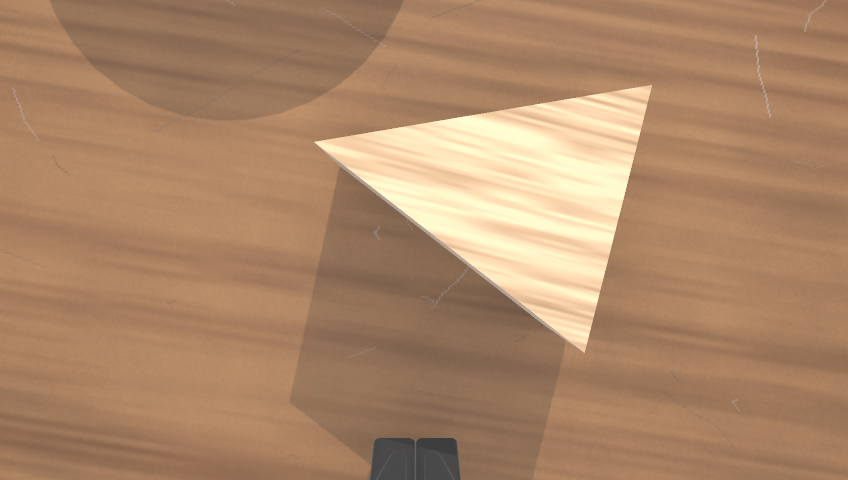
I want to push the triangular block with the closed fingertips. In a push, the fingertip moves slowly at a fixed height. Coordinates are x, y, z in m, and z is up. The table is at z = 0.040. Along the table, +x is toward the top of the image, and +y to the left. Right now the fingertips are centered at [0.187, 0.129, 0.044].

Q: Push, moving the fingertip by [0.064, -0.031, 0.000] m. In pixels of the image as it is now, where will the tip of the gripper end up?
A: [541, 202]

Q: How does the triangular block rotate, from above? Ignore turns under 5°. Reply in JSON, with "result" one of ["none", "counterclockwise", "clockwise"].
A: {"result": "counterclockwise"}
